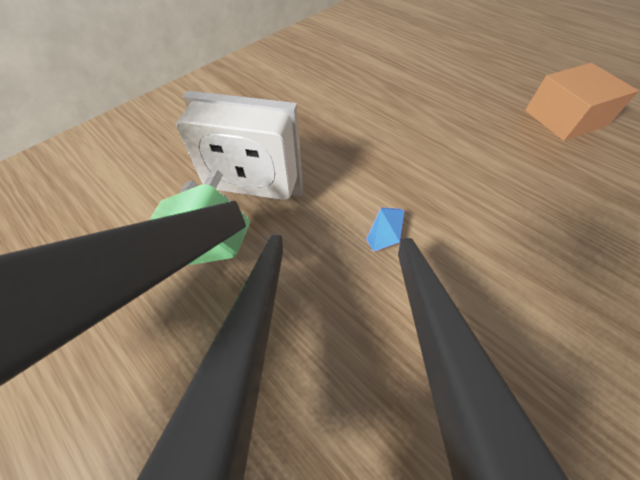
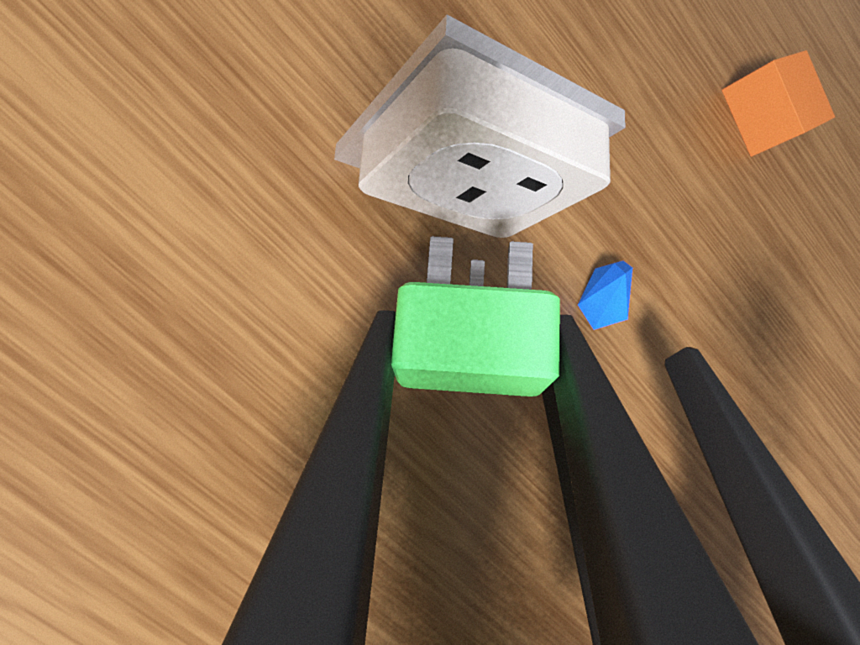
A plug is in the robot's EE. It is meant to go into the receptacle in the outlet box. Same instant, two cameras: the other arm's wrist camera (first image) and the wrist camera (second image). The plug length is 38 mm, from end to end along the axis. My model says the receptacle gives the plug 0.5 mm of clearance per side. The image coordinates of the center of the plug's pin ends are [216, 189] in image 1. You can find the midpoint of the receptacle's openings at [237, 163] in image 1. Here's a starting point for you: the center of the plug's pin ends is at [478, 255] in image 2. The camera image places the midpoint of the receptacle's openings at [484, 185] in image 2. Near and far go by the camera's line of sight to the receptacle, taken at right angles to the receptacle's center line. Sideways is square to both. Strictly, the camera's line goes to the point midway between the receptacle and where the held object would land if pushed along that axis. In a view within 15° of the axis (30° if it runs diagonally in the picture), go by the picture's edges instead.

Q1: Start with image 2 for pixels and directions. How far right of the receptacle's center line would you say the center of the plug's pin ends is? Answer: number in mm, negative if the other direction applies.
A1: -1.0

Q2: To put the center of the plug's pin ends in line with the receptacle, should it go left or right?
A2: Right

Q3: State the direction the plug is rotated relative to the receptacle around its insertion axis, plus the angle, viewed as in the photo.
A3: counterclockwise, 32°

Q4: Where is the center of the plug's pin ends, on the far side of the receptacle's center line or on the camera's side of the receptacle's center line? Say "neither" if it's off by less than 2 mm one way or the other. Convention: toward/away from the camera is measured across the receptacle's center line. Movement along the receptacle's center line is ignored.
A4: Camera's side

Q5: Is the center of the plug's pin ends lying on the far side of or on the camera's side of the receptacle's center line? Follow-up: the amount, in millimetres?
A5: Camera's side, 3.9 mm
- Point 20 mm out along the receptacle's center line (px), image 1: [226, 187]
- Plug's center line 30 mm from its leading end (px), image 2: [473, 353]
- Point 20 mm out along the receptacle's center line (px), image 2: [482, 244]
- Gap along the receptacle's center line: 25.1 mm
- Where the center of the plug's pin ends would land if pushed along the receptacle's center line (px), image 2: [481, 179]
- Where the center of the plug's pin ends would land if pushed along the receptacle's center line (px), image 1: [232, 159]
